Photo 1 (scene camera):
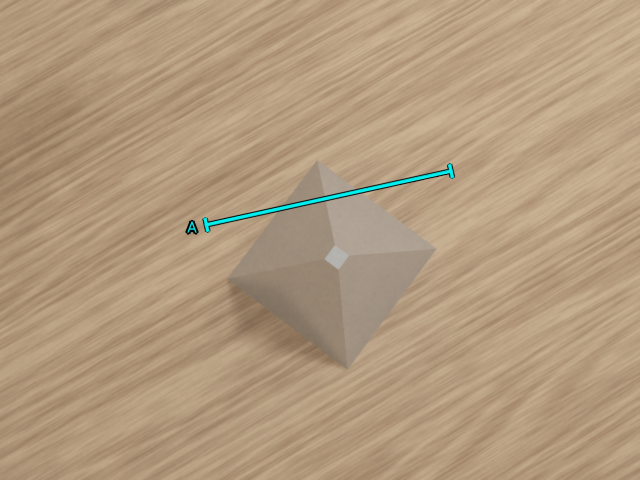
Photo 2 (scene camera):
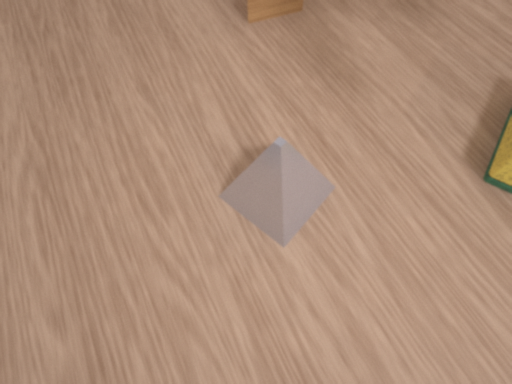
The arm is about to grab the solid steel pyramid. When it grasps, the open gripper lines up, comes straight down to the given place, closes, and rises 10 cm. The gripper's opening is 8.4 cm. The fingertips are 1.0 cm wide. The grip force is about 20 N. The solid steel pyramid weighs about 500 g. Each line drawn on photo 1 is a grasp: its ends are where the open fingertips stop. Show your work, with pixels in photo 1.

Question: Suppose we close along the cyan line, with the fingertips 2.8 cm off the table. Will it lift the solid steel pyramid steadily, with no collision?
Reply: Open fingertips: (206, 224) and (451, 171)
Way in: clear.
The fingers overlap it by 0.7 cm from their tips.
They meet a corner or a slope.
That's too steep for friction to hold.
Answer: No
